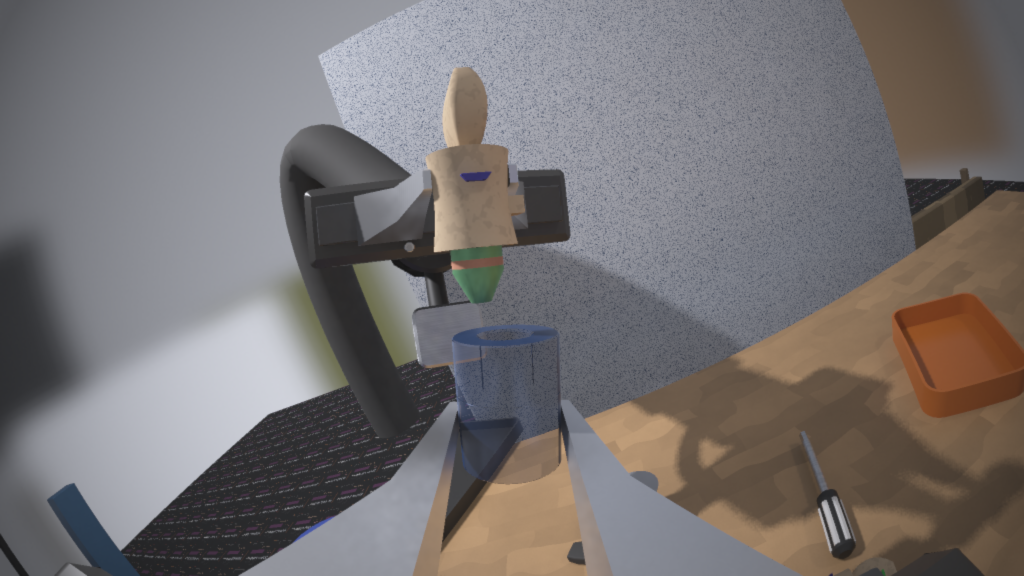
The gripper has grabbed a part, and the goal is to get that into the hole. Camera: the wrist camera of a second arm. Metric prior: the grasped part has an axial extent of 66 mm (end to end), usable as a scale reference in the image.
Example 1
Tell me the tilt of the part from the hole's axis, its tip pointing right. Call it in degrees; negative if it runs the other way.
3
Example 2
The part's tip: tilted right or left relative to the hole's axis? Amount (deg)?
3° right
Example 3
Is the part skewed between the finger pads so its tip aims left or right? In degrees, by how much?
0°
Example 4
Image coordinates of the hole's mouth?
(505, 334)
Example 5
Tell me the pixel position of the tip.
(481, 301)
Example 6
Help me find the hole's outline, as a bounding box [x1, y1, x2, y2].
[478, 329, 531, 339]
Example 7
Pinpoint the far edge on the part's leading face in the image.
(481, 300)
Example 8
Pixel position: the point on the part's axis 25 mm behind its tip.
(472, 212)
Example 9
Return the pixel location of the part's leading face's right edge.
(491, 300)
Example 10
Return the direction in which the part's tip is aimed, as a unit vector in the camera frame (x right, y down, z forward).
[0.10, 0.99, 0.10]
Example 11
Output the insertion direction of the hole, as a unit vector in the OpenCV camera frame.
[0.05, 0.99, 0.09]
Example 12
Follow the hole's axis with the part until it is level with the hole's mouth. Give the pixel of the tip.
(483, 334)
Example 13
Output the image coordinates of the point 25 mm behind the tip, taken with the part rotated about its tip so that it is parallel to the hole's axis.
(476, 212)
